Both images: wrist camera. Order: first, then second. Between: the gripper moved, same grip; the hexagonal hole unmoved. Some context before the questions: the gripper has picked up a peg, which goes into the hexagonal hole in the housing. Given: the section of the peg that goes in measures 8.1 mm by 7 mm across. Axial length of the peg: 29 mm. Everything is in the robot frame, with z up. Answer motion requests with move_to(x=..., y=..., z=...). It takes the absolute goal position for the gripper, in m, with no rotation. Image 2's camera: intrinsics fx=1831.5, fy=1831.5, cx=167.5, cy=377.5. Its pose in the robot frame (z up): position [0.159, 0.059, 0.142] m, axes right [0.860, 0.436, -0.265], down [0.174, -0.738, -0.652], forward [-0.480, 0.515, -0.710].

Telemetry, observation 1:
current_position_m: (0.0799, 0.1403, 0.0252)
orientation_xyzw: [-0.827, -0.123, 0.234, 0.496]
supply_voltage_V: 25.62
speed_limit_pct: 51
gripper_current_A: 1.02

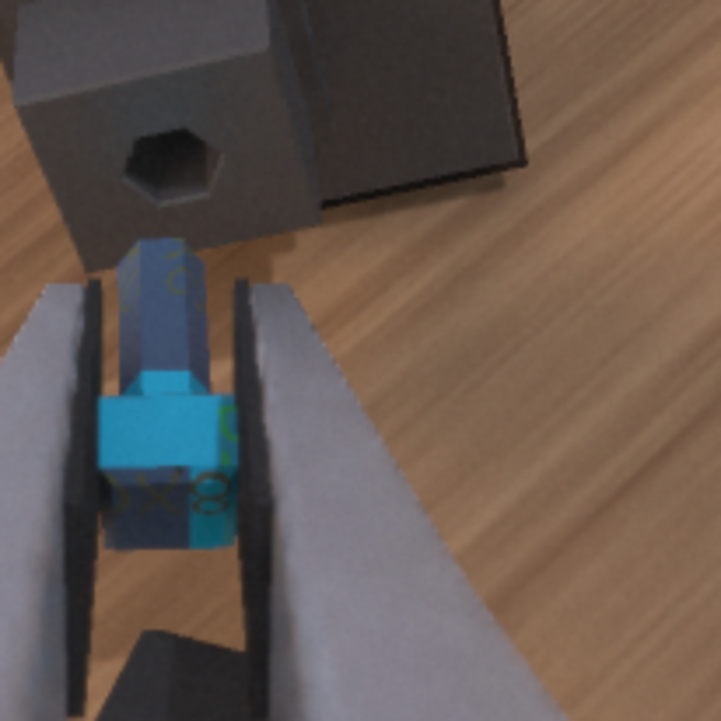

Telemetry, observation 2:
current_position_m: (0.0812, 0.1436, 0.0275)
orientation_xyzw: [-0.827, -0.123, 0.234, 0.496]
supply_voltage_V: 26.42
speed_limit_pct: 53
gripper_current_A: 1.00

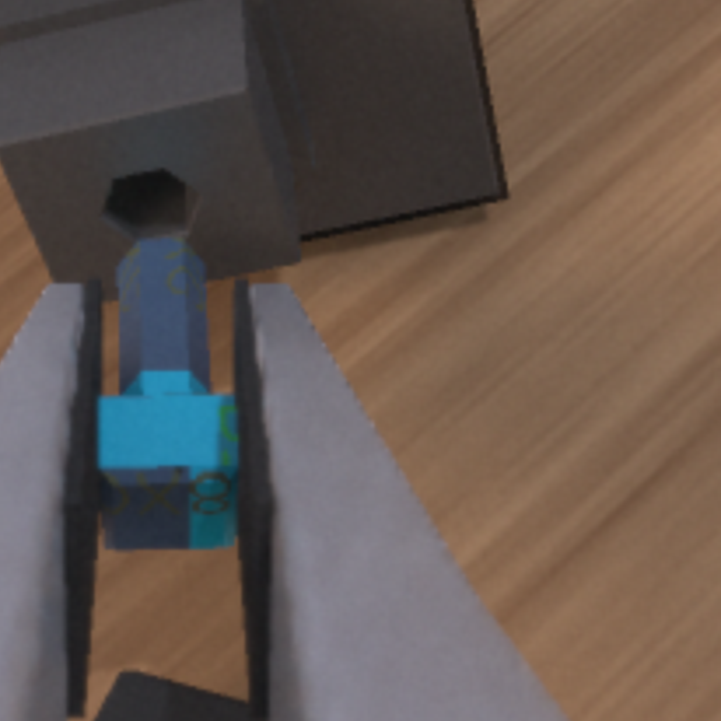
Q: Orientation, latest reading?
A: [-0.827, -0.123, 0.234, 0.496]
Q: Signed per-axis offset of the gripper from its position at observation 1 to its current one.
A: (0.0013, 0.0033, 0.0023)
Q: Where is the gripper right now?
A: (0.0812, 0.1436, 0.0275)
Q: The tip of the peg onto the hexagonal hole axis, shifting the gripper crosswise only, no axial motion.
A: move_to(x=0.0812, y=0.1436, z=0.0309)
